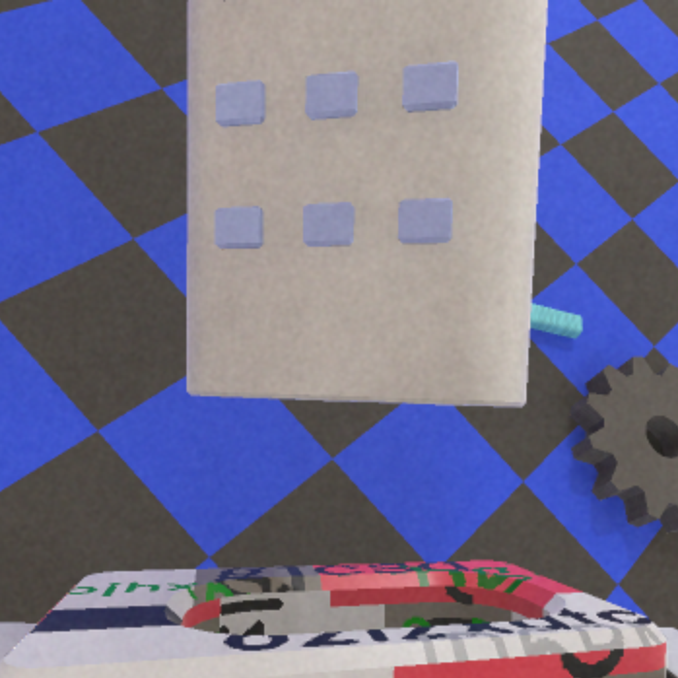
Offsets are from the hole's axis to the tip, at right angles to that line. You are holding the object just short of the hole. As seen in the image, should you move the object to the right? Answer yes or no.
Yes

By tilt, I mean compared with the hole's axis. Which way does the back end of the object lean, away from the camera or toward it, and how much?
Toward the camera, 4 degrees.

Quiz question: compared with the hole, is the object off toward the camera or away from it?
Toward it

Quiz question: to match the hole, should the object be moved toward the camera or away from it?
Away from it

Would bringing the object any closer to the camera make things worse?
Yes
